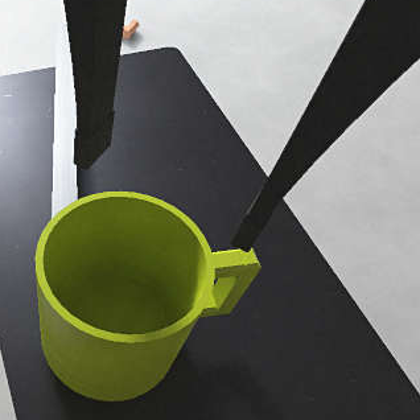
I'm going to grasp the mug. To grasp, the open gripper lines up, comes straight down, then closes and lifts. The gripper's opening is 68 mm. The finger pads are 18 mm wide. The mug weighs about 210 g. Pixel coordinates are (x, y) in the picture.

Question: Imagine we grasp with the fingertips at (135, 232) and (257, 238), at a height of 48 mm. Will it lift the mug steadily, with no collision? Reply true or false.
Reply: false
